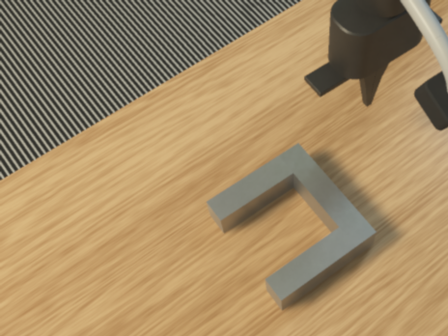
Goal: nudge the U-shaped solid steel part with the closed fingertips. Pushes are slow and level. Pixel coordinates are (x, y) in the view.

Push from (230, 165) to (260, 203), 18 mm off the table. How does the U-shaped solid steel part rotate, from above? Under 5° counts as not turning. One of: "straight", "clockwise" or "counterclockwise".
counterclockwise
